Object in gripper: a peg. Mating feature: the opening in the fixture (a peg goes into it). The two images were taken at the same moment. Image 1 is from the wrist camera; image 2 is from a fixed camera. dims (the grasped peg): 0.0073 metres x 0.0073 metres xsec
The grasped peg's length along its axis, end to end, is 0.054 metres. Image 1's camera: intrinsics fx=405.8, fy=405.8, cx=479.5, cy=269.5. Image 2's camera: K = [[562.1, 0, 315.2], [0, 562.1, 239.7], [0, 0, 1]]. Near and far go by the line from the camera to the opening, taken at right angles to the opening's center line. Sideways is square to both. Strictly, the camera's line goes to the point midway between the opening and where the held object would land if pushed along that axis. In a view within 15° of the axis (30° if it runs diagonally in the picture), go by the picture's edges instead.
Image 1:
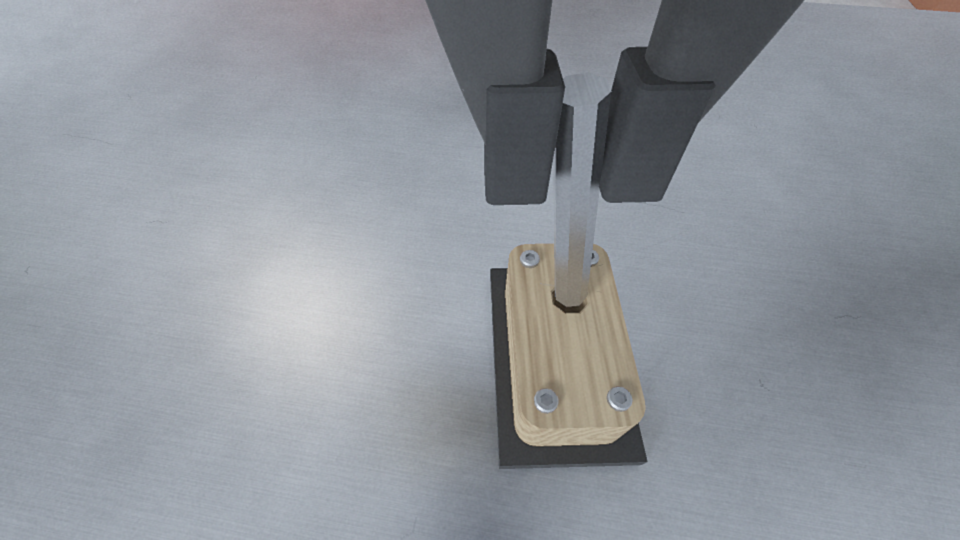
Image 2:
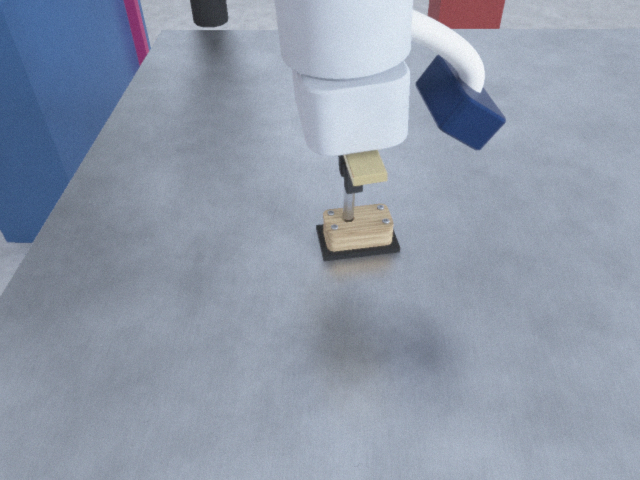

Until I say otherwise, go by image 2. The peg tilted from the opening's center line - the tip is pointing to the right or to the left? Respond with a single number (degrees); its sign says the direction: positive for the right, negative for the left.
-1
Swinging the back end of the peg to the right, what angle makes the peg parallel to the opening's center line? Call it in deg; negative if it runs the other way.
-1
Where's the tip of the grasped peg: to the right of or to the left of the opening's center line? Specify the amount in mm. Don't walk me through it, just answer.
Right, 0.1 mm
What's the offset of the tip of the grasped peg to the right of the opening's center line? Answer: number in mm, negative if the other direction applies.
0.1
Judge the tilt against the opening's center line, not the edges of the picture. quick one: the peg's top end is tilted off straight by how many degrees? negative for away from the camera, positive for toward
+9°
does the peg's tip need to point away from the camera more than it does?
no
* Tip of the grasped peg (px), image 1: [570, 292]
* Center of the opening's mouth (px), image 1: [570, 297]
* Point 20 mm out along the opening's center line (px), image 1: [587, 248]
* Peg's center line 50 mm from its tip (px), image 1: [579, 112]
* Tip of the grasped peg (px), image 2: [348, 216]
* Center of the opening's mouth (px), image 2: [347, 217]
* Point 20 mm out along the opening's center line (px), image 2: [348, 195]
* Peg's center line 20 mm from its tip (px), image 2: [349, 196]
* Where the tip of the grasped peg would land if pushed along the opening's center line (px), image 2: [348, 218]
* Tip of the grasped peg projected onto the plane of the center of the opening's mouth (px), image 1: [569, 297]
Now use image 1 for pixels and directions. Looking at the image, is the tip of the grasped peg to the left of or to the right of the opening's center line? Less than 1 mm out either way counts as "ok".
ok
